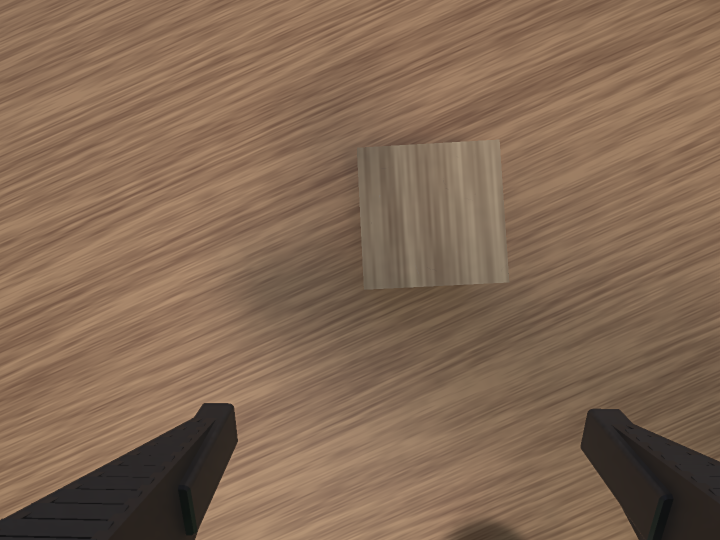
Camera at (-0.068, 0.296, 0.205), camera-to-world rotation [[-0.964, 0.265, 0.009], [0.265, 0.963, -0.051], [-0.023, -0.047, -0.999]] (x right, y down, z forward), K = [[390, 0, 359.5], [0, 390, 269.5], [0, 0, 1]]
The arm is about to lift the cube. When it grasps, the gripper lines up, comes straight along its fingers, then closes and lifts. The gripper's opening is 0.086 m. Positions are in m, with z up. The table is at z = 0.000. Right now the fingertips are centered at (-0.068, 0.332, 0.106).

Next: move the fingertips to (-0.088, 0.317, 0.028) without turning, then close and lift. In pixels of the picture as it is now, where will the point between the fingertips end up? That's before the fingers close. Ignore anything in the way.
(425, 319)

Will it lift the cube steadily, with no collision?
No.
